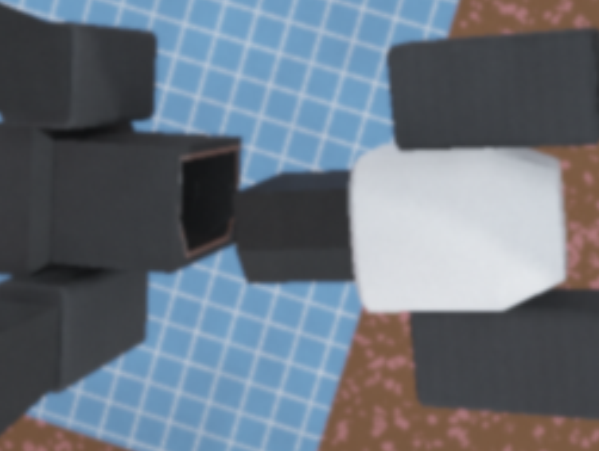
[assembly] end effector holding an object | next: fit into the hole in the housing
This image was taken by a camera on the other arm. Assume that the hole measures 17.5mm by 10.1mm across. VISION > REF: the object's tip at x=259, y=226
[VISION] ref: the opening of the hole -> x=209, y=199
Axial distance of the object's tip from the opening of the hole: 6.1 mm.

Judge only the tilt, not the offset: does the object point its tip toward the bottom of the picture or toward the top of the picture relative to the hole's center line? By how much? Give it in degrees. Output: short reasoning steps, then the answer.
Tip at x=259, y=226
30 mm back along its center line: x=538, y=217
If it were straight, that would be at x=538, y=249
The difference has a component of 31.8 px toward the top of the picture
At about 9.9 px/mm, that's 31.8 / 9.9 = 3.2 mm
Its tail end leans asin(3.2 / 30) = 6° that way, so its tip points toward the bottom of the picture
Final answer: 6° down
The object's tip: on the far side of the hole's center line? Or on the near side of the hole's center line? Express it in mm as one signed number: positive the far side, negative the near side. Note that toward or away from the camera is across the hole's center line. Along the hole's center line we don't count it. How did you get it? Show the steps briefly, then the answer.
Tip at x=259, y=226, hole at x=209, y=199
Gap along the axis ≈ 6.1 mm
Pushed straight in, it lands at x=207, y=222
Its miss has a component of 0.1 px to the near side
Scale that way ≈ 3.16 px/mm
Offset = 0.1 / 3.16 = 0.0 mm
Final answer: 0.0
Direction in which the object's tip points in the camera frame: [-0.96, 0.07, 0.27]
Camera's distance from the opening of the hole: 11.4 cm
